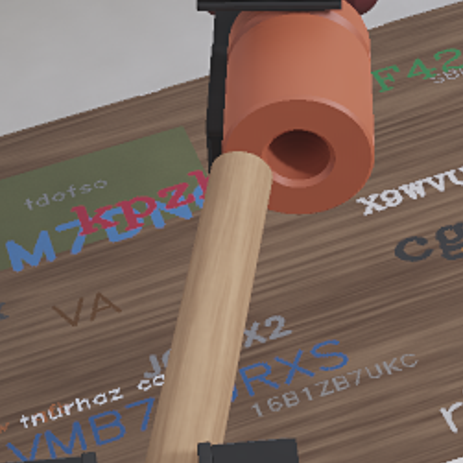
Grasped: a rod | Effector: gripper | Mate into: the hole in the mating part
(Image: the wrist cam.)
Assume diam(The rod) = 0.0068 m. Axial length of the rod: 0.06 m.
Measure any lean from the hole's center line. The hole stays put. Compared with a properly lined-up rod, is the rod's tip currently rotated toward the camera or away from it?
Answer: The tip is rotated 4° toward the camera.
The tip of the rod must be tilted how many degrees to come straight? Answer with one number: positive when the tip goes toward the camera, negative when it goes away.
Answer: -4°
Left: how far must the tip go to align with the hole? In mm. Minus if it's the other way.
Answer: -6.3
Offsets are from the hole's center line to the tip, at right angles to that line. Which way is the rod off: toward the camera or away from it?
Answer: Toward the camera, 6.6 mm.
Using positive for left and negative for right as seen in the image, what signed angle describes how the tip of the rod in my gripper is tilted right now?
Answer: -6°
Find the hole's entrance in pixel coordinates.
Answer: (298, 158)
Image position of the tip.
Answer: (241, 174)
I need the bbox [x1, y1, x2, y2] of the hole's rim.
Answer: [266, 133, 329, 183]
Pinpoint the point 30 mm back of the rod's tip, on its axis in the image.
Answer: (197, 388)
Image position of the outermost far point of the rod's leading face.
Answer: (241, 196)
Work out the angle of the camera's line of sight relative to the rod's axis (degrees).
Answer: 45°
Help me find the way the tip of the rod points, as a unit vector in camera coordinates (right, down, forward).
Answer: [0.11, -0.78, 0.62]
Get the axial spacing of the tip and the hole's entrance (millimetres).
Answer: 11.1 mm
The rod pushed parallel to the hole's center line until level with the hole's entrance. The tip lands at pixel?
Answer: (244, 111)
